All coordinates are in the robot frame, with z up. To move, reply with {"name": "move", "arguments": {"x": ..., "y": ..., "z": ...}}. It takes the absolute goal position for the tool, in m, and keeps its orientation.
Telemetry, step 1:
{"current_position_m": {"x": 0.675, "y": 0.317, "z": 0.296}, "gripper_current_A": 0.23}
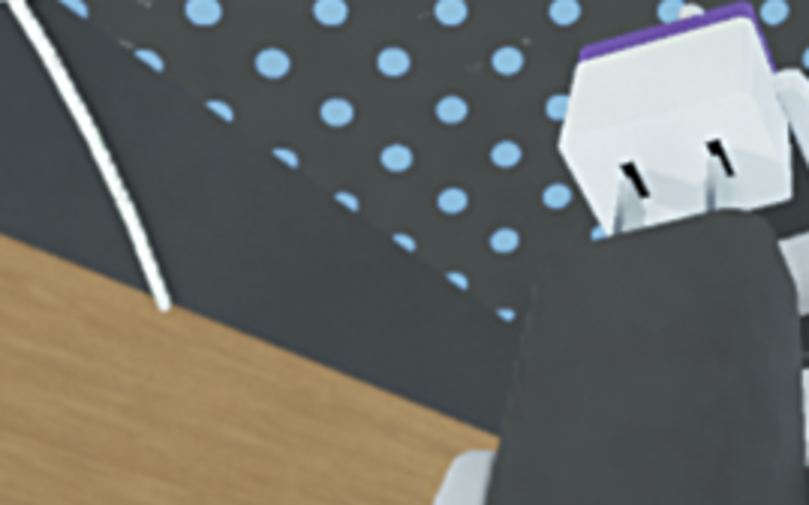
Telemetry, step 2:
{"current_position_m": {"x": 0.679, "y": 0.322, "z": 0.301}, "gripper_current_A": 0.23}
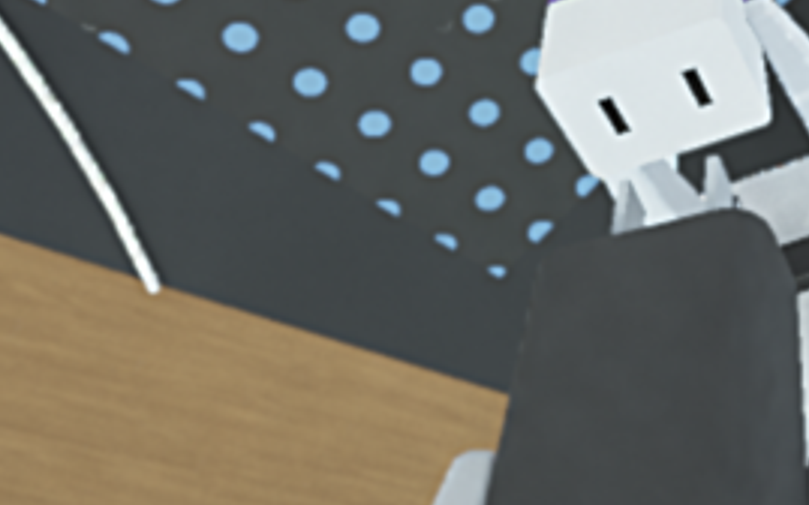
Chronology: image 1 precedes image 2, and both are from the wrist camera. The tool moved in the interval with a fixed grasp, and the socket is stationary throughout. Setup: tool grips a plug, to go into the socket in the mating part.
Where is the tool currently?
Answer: {"x": 0.679, "y": 0.322, "z": 0.301}
